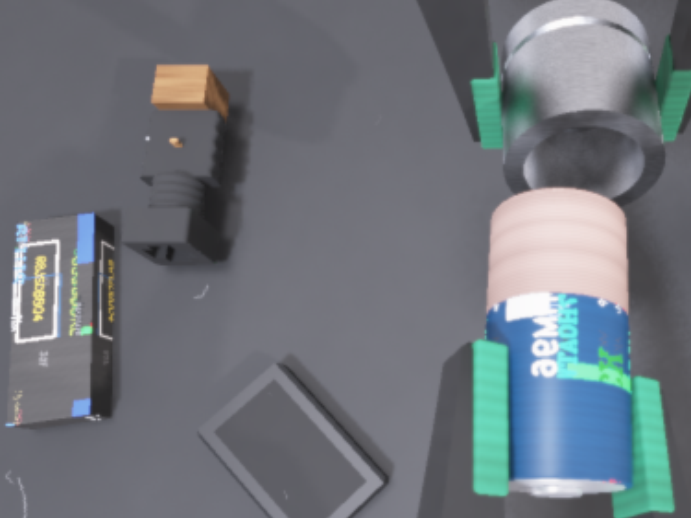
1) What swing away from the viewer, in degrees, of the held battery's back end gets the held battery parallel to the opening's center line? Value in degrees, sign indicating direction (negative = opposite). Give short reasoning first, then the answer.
If it were straight, the held battery would be seen about 56° from end-on
It's seen about 61° from end-on
Its back end leans 61 - 56 = 5° away from the viewer, so its tip points toward the viewer
Answer: -5

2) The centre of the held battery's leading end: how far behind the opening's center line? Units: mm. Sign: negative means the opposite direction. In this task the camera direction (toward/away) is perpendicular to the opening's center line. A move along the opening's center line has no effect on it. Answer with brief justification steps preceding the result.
Tip at [558, 223], opening at [584, 169]
Gap along the axis ≈ 21.6 mm
Pushed straight in, it lands at [553, 135]
Its miss has a component of 35.9 px toward the viewer
Scale that way ≈ 3.09 px/mm
Offset = 35.9 / 3.09 = 11.6 mm
Answer: -11.6

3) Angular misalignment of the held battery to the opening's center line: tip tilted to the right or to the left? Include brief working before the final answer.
Tip at [558, 223]
50 mm back along its center line: [555, 487]
If it were straight, that would be at [573, 484]
The difference has a component of 19.4 px to the left
At about 6.05 px/mm, that's 19.4 / 6.05 = 3.2 mm
Its back end leans asin(3.2 / 50) = 4° that way, so its tip points to the right
Answer: Right

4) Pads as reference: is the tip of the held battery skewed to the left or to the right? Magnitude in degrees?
Left, 2°

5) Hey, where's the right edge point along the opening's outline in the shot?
[644, 163]

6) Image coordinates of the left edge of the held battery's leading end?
[492, 225]

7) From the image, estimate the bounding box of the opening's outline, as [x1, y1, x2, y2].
[524, 126, 644, 204]

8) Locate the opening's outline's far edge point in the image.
[585, 204]

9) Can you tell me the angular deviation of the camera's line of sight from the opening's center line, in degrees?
52°
